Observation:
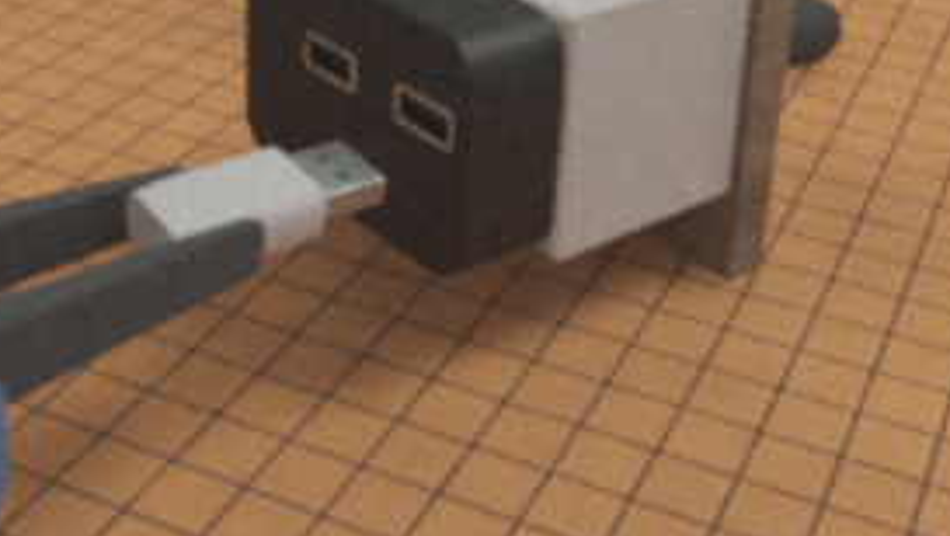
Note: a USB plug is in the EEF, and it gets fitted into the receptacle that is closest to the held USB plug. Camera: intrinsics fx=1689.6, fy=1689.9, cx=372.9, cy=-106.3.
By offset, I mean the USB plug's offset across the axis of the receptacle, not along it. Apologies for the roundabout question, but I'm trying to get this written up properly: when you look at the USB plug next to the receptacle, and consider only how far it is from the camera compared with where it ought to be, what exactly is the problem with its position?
It's too far from the camera

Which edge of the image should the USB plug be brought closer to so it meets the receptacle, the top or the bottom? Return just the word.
top

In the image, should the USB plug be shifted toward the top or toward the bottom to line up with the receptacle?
Toward the top
